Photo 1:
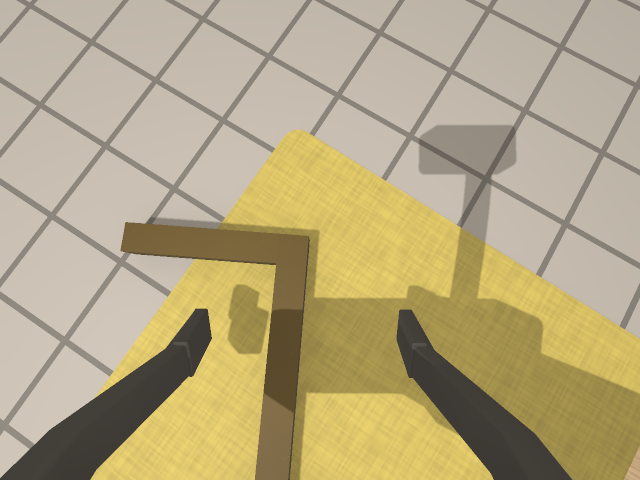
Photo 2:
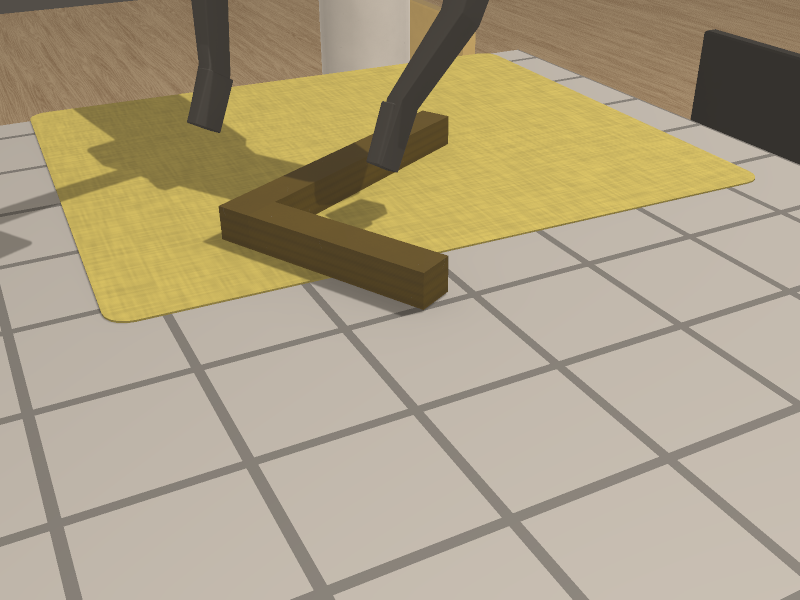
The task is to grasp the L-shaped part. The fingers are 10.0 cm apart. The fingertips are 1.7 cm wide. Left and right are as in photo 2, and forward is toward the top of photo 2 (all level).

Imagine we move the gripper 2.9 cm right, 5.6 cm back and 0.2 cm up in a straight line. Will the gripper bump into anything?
No
